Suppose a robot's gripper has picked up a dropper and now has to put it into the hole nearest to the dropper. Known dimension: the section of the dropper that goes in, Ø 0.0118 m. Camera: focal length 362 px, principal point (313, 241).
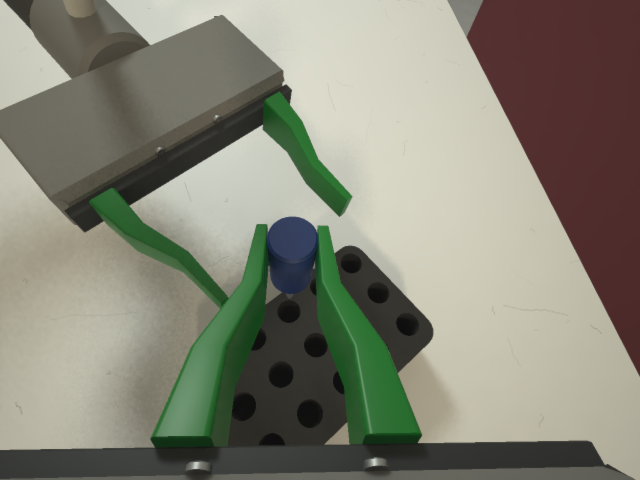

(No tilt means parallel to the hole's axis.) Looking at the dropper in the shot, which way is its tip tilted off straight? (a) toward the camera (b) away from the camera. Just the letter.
b
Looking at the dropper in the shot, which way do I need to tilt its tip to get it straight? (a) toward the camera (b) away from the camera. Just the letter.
a
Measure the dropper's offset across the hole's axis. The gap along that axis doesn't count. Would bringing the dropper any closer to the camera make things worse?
Yes
